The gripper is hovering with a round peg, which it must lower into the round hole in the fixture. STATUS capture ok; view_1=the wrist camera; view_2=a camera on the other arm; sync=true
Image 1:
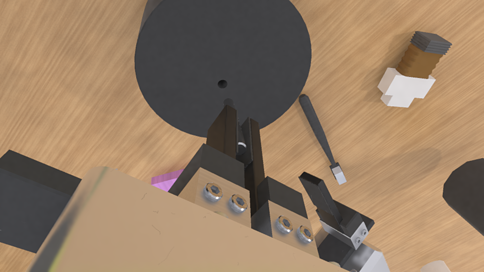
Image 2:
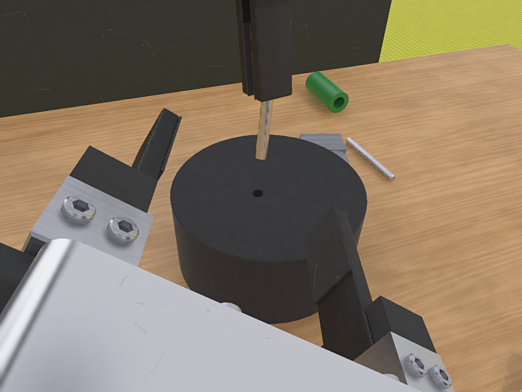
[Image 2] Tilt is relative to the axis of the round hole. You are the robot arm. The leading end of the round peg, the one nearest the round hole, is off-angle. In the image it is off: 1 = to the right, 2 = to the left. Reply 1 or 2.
2
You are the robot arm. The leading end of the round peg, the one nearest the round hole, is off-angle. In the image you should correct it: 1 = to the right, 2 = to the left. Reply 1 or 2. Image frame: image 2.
1
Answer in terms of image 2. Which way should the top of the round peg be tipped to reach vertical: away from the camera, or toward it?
toward
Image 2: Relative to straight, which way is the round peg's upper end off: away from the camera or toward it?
Its upper end is off away from the camera.
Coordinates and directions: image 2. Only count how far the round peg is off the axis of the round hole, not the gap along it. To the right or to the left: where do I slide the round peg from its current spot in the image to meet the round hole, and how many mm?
To the left, 1 mm
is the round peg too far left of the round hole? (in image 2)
no
